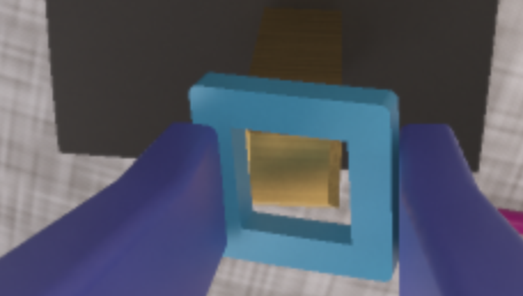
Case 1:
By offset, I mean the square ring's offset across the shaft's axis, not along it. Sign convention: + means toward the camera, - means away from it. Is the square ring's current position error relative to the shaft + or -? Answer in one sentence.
The error is +.
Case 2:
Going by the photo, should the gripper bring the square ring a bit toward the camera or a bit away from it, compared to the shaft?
A bit away from the camera, 6.4 mm.
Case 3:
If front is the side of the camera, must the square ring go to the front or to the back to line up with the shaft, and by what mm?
To the back, 6.4 mm.
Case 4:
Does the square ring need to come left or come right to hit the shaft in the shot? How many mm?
Left, 2.1 mm
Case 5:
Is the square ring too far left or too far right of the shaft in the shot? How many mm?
Right, 2.1 mm
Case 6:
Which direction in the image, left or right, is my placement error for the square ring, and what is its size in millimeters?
Right, 2.1 mm
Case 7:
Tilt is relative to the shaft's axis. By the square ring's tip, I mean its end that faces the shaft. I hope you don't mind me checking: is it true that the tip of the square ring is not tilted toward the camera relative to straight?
No
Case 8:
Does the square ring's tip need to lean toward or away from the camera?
It needs to lean away from the camera.
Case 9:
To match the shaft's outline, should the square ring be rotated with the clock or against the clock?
with
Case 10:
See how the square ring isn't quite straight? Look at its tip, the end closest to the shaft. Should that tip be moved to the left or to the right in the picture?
Left
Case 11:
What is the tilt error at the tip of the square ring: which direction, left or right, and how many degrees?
Right, 16.5°
